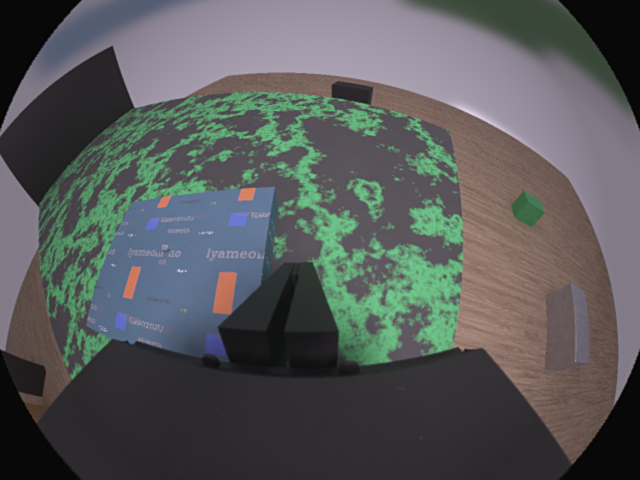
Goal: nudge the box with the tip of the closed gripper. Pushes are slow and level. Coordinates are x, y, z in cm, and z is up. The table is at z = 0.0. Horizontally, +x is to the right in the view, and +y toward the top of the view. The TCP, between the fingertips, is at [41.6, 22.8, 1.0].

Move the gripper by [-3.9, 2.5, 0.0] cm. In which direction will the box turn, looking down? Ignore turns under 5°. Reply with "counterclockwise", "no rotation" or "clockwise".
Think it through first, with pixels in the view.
The push goes from [299, 273] to [243, 237].
In the view, it goes mostly left.
The center of mass is at [168, 267].
The push's line passes above the center of mass.
Pushing left, above the center of mass, turns it counterclockwise.
Answer: counterclockwise

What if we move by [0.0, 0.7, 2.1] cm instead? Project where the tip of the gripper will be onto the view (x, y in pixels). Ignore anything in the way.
[296, 243]

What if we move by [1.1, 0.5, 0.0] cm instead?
[317, 266]

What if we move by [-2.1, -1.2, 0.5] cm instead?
[258, 289]

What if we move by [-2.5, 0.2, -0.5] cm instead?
[259, 272]

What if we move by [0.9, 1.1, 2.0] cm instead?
[313, 238]
